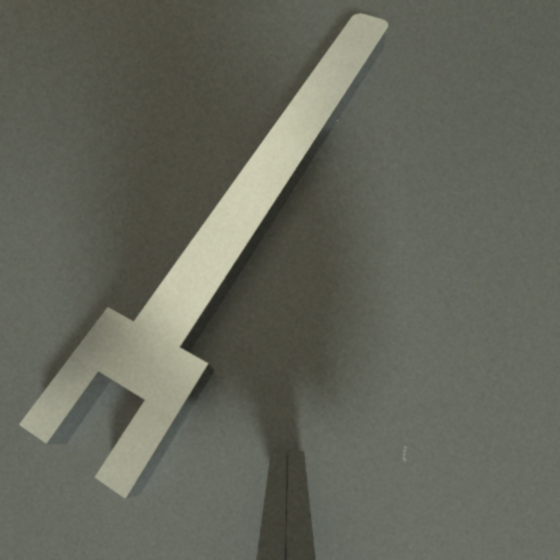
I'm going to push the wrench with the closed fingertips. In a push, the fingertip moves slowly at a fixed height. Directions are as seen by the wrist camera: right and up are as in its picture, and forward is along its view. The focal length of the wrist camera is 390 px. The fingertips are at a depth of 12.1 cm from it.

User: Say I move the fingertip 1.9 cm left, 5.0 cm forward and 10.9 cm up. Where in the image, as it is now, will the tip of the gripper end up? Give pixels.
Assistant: [241, 163]

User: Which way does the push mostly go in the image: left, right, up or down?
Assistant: up

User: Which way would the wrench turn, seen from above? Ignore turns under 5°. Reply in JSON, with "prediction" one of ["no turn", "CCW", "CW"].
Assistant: {"prediction": "no turn"}
